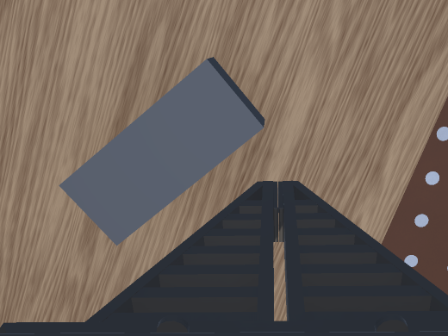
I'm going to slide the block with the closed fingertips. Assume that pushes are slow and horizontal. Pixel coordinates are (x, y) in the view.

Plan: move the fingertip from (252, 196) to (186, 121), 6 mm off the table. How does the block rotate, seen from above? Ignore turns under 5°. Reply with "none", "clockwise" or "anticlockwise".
anticlockwise
